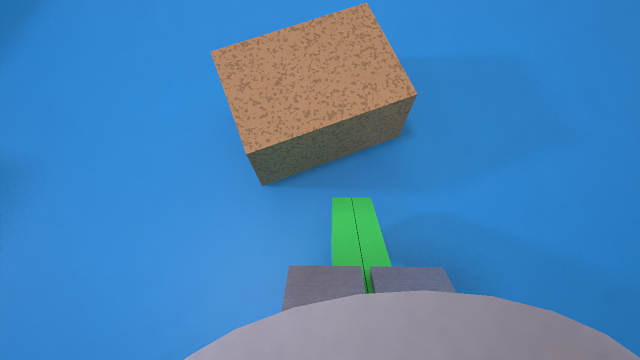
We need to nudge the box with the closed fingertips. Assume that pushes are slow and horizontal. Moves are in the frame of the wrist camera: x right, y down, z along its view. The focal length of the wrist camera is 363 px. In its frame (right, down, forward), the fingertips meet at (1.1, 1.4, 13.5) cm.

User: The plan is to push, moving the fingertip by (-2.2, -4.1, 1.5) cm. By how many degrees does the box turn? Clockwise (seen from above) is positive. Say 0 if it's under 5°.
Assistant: 28

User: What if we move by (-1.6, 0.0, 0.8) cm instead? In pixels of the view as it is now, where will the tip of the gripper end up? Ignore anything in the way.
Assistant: (308, 216)
